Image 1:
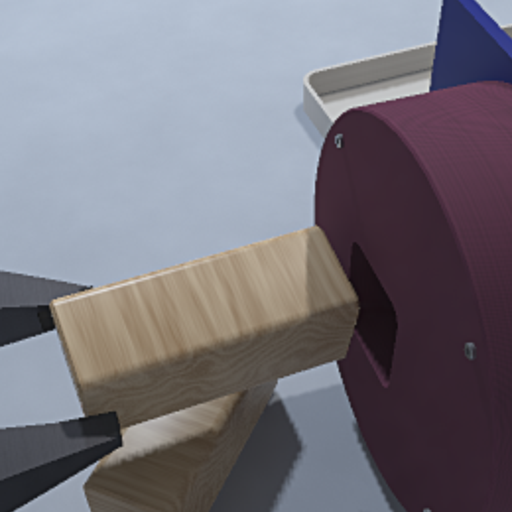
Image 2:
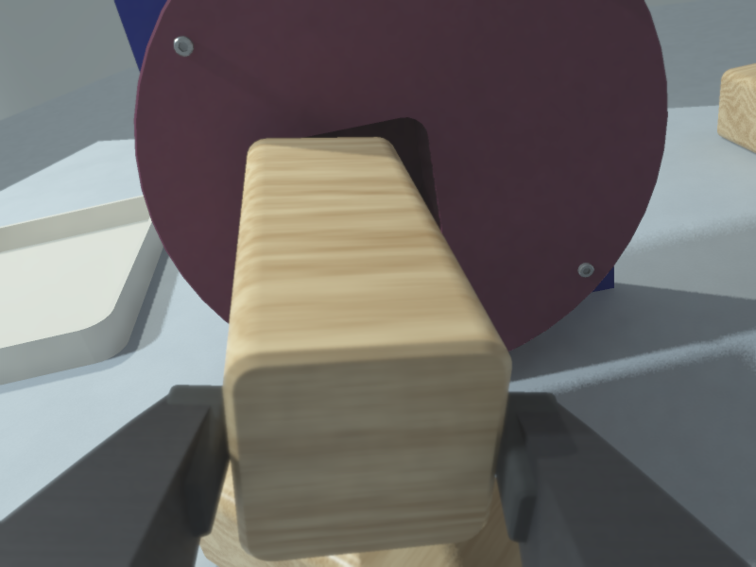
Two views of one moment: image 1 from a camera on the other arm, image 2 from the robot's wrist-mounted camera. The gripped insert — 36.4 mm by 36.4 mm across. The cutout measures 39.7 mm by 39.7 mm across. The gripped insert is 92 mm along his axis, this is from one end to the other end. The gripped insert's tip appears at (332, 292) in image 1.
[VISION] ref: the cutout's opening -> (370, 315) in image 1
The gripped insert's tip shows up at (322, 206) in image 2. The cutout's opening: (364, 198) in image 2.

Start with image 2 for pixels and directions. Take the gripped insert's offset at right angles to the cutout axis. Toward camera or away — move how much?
2.6 mm away from the camera.

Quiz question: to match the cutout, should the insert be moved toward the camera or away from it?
Away from it

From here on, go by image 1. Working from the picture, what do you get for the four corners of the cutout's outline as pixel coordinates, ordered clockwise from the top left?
(352, 234), (399, 315), (387, 394), (346, 315)

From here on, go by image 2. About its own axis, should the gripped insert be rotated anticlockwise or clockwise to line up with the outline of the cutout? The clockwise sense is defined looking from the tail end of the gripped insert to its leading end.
anticlockwise

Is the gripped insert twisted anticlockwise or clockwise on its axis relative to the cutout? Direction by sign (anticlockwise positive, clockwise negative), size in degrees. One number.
-12

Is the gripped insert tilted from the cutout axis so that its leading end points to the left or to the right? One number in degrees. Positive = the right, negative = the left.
-4

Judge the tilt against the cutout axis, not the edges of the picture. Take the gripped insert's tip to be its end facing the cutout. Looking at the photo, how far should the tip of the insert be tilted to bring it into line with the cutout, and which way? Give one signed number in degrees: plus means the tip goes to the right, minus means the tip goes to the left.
4°

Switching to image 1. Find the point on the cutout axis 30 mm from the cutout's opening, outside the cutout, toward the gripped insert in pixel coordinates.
(286, 336)

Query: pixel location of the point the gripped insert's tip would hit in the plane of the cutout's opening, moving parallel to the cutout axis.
(359, 286)

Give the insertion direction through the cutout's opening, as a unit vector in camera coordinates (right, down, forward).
[0.95, -0.25, 0.17]

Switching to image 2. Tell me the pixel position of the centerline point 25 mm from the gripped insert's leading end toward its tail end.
(330, 248)

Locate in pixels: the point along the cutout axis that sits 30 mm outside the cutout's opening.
(371, 247)

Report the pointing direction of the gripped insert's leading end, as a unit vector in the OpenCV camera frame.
[-0.14, -0.47, 0.87]

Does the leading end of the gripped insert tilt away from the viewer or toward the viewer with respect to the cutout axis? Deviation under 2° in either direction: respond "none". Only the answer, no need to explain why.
none

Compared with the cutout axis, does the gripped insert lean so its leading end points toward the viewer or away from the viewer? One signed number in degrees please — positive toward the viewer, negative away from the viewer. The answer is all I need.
-1

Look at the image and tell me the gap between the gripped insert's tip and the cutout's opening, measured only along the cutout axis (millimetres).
9.8 mm

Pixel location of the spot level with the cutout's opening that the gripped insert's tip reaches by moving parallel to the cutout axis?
(322, 192)

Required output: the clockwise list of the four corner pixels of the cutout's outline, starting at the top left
(274, 143), (425, 112), (445, 248), (309, 274)

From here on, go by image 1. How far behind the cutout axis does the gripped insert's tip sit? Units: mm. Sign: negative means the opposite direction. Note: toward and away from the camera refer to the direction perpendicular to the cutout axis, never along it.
3.9

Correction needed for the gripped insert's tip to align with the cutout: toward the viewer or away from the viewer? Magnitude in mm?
toward, 3.9 mm
